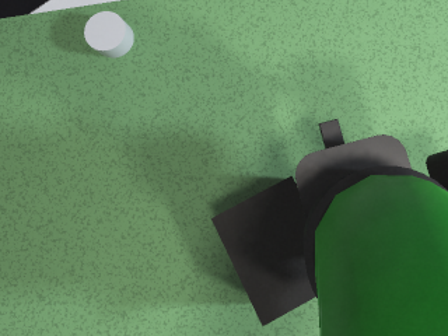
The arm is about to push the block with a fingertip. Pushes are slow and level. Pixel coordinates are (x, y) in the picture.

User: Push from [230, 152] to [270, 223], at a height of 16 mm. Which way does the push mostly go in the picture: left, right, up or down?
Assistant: down

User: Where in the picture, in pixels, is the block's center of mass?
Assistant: [279, 243]

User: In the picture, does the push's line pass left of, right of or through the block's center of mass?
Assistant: Through it

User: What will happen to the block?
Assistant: It slides along with almost no turn.
